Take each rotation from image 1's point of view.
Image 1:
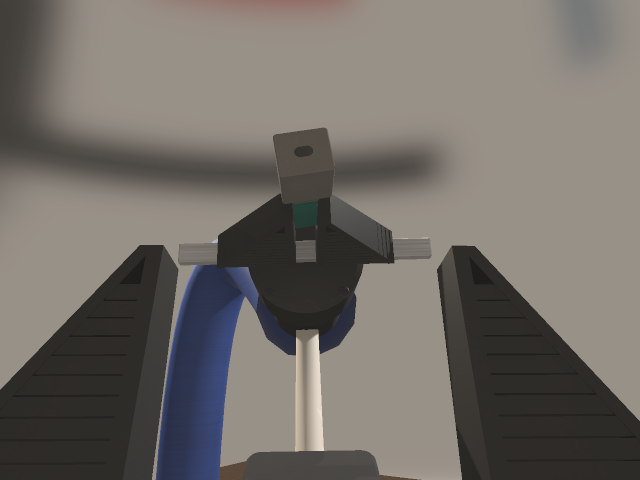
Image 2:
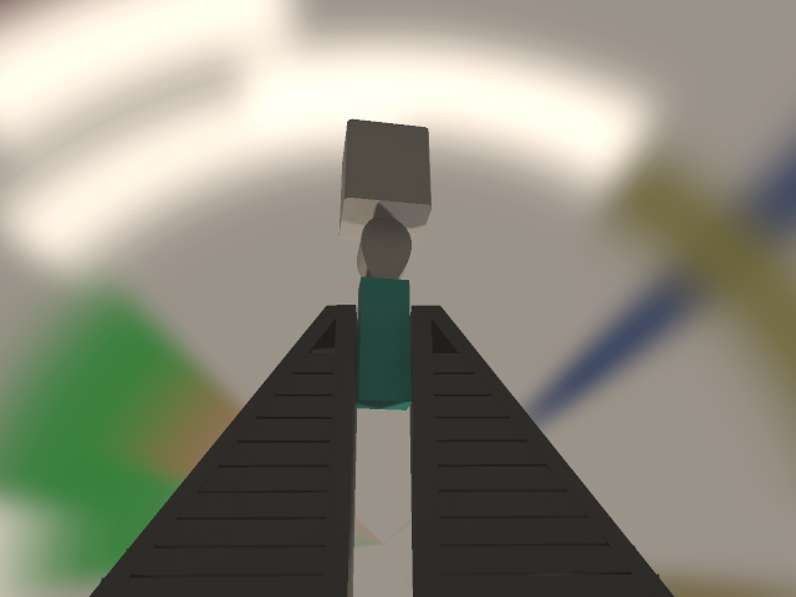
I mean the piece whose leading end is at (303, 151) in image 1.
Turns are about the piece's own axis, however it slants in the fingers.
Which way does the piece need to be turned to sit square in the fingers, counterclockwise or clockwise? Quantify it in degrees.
clockwise, 8 degrees
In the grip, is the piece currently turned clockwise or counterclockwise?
counterclockwise
